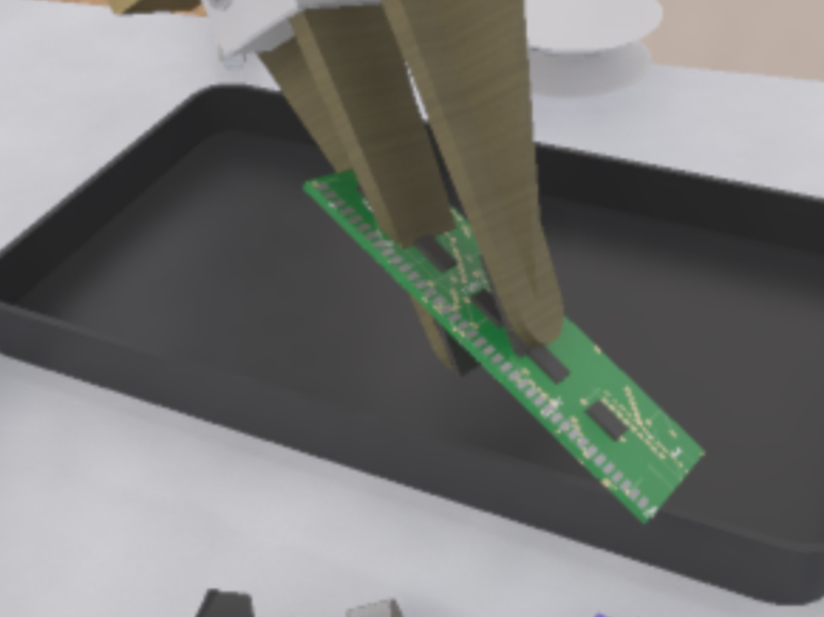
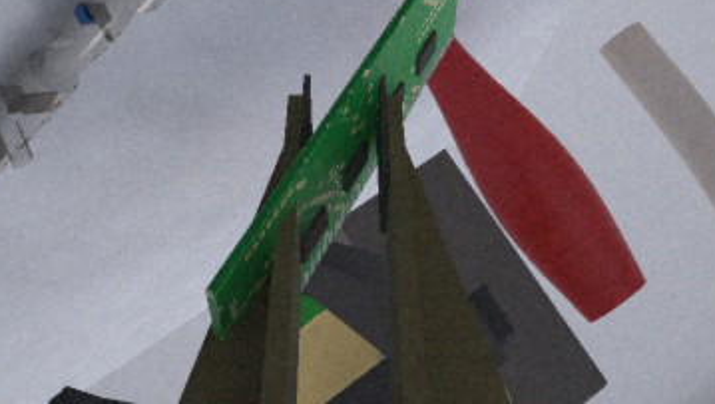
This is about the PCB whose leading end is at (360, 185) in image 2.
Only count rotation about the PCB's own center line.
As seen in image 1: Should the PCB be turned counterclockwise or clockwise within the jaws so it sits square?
clockwise

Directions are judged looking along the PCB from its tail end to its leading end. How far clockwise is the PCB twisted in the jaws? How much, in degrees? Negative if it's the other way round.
29
